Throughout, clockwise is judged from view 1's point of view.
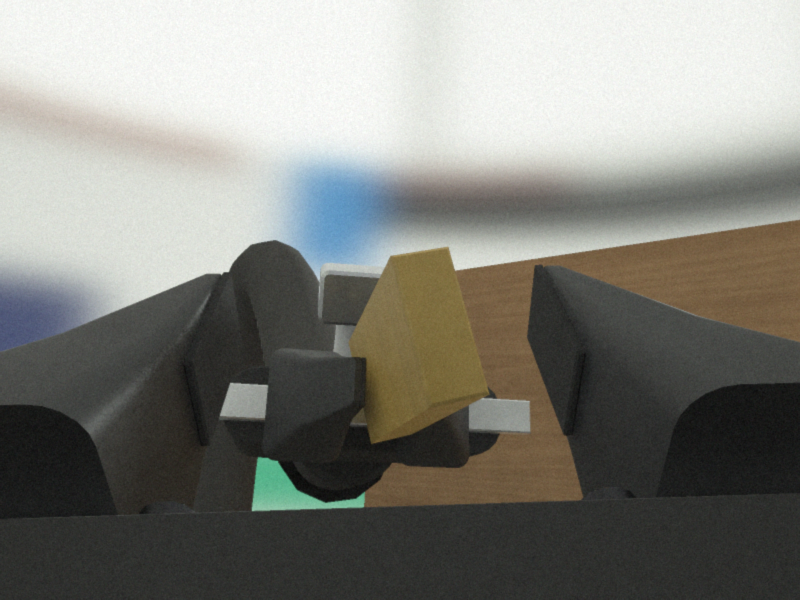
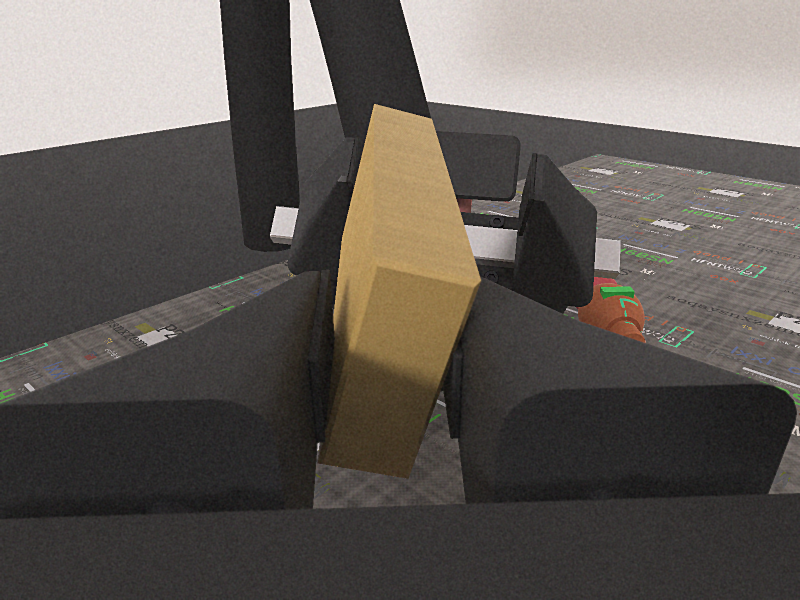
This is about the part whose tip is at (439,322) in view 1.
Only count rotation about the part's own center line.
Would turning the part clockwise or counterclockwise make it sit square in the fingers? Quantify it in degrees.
15° clockwise

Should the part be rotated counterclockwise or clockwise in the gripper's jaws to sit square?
clockwise
